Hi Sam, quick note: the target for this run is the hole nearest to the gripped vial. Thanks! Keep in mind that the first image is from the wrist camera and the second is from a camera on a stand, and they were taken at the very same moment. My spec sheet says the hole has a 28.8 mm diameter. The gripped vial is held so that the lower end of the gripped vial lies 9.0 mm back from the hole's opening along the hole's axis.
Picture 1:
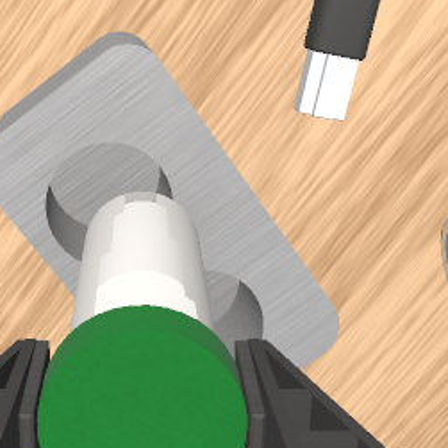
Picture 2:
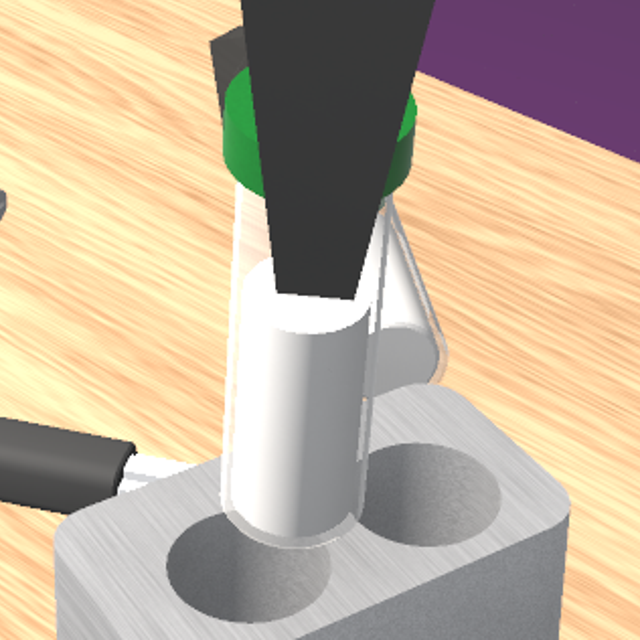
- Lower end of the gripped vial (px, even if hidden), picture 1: [142, 246]
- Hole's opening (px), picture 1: [109, 206]
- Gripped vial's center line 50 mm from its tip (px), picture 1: [142, 335]
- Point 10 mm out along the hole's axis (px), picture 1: [111, 217]
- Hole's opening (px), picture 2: [248, 564]
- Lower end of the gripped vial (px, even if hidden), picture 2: [291, 500]
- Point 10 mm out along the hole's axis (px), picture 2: [249, 519]
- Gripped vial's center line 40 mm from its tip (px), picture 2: [304, 320]
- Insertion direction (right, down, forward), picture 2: [-0.02, 0.91, 0.42]
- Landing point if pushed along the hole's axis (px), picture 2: [290, 541]
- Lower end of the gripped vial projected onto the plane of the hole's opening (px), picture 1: [139, 235]

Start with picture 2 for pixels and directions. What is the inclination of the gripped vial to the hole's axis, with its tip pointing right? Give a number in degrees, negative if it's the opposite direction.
-2

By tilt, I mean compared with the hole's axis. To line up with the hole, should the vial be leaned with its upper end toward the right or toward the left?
Its upper end should be leaned toward the left.

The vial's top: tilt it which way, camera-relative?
Away from the camera.

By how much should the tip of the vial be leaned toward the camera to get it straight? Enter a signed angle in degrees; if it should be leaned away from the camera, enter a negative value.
4°

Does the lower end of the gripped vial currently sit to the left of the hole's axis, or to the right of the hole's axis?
Right

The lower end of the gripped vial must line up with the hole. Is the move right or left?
Left

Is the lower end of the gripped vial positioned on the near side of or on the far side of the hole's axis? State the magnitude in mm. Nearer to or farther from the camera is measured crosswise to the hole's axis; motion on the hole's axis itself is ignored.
Far side, 6 mm

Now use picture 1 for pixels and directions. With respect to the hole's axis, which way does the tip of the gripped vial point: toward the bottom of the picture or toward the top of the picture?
Up

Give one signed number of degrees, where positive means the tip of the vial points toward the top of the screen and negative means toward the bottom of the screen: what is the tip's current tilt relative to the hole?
2
